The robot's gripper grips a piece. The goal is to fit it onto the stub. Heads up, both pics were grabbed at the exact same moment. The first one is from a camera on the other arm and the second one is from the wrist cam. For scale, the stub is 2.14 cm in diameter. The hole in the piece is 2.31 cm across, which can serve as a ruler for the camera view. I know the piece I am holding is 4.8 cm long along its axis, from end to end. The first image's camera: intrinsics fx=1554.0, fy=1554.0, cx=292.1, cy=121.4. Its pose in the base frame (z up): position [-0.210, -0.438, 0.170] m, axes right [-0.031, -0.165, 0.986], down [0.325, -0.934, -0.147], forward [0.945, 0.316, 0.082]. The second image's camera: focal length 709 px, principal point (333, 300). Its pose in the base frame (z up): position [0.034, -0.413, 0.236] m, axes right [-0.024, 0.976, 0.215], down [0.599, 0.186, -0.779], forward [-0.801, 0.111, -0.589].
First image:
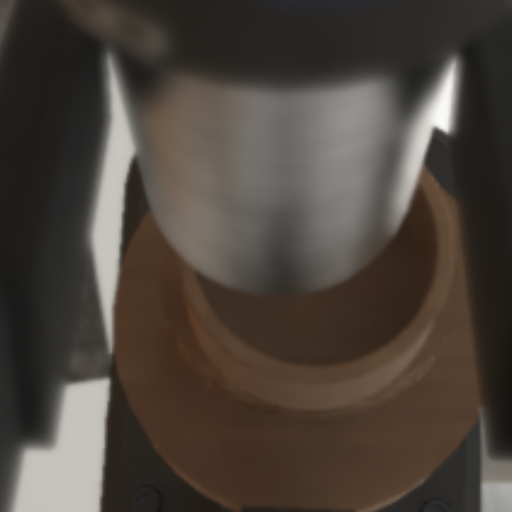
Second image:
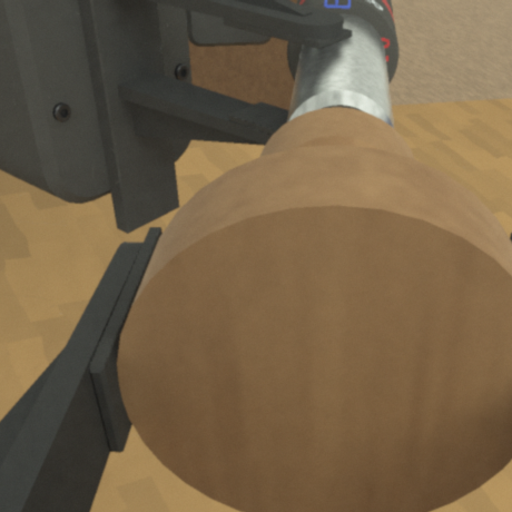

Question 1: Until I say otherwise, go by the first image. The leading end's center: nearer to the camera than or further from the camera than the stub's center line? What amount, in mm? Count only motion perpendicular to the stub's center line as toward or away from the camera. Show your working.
The first image: leading end at (315, 244), stub at (278, 170)
The second image: leading end at (336, 185), stub at (339, 149)
Let g be the gap along the axis, d the offset away from the first image's camera, and s the offset to the right in the first image
s ≈ 3.7 mm
In the first image it looks 6.8 mm out along the axis: 0.29 g - 0.95 d + 0.05 s = 6.8
In the second image it looks 5.7 mm out along the axis: 0.41 g - 0.04 d - 0.91 s = 5.7
Solving: g = 22.1 mm, d = -0.2 mm
=> Nearer, 0.2 mm

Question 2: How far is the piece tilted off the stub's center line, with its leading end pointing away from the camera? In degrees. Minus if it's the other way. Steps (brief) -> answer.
Leading end at (315, 244)
30 mm back along its center line: (307, 307)
If it were straight, that would be at (307, 310)
The difference has a component of 2.8 px further from the camera
At about 8.78 px/mm, that's 2.8 / 8.78 = 0.3 mm
Its back end leans asin(0.3 / 30) = 1° that way, so its leading end points nearer to the camera
=> -1

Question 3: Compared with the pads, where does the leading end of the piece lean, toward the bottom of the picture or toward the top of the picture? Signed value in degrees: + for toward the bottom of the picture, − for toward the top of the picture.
0

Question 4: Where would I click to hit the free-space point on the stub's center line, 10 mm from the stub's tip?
(277, 204)

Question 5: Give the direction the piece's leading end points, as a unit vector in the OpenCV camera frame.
[0.02, -0.31, -0.95]

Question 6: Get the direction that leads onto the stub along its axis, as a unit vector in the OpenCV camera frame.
[0.02, -0.32, -0.95]

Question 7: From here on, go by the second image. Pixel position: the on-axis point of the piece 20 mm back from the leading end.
(335, 251)

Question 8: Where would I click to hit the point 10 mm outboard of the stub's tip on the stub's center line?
(338, 172)

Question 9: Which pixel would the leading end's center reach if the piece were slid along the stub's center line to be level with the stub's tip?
(338, 130)

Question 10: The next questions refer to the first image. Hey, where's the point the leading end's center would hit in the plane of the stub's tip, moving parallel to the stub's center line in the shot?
(324, 175)

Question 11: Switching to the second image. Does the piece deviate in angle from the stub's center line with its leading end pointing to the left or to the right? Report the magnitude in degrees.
Left, 1°

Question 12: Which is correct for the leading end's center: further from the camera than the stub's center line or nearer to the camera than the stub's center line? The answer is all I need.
Nearer

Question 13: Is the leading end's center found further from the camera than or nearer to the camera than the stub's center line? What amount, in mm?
Nearer, 3.6 mm
